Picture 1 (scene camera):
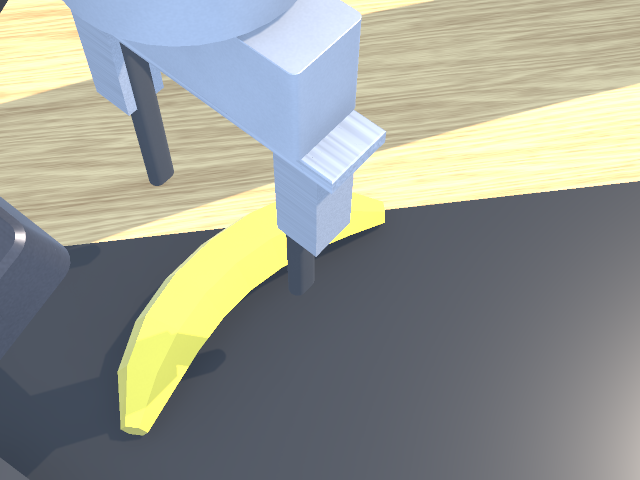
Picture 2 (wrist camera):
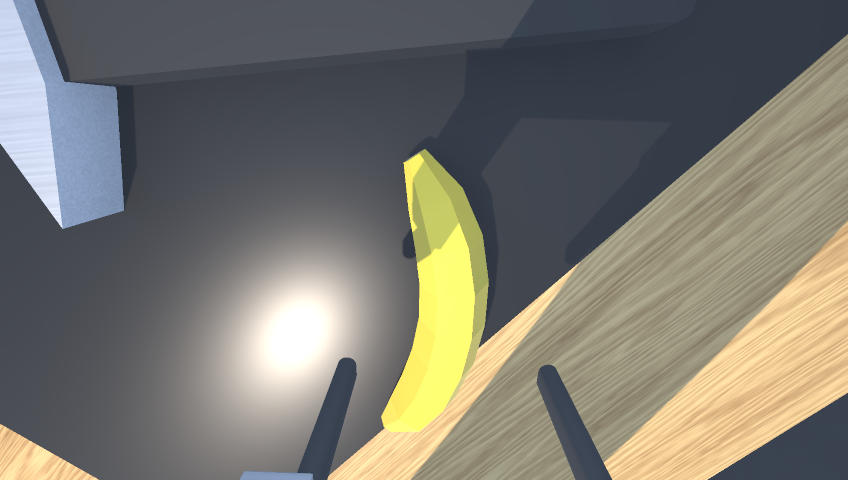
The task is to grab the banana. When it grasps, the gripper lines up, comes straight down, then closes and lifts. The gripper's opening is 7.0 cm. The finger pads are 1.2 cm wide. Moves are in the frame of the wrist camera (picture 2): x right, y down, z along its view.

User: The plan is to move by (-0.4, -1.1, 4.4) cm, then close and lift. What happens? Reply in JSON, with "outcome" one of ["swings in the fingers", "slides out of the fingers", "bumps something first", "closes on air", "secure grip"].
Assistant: {"outcome": "secure grip"}

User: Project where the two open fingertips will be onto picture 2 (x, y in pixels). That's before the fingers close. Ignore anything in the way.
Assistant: (366, 316) and (502, 320)

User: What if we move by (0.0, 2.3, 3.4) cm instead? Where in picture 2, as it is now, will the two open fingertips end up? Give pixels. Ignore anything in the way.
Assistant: (370, 389) and (514, 395)

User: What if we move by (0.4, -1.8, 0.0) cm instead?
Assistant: (367, 321) and (546, 327)
